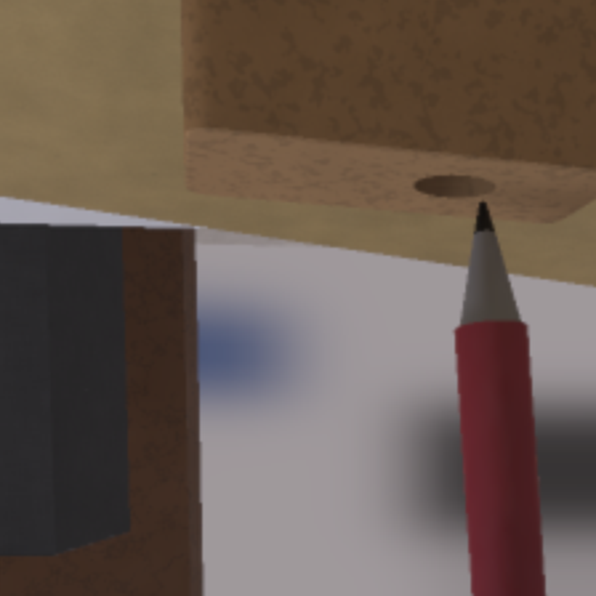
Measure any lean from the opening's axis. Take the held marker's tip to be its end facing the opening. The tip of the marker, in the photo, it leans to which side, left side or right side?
left

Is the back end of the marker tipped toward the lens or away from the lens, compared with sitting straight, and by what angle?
Toward the lens, 4°

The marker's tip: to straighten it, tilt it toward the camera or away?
Toward, by 4°.

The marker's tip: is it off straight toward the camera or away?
Away, by 4°.

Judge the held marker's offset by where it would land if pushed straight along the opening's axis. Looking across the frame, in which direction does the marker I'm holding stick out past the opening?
To the right.
